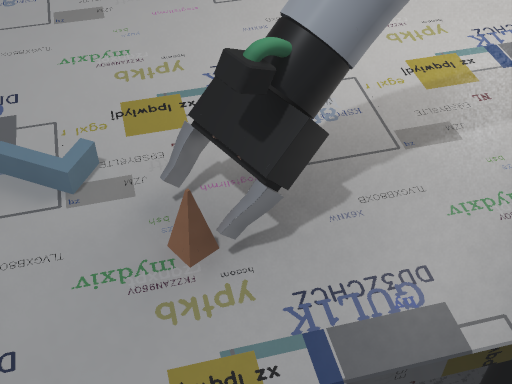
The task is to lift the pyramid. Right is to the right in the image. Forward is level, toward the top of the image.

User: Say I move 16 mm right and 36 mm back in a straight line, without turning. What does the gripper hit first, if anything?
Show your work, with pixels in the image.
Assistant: Path of the gripper's tip: (196, 207) to (212, 238)
Height above the table: 21 mm to 21 mm
Nothing is in the way.
Answer: Nothing
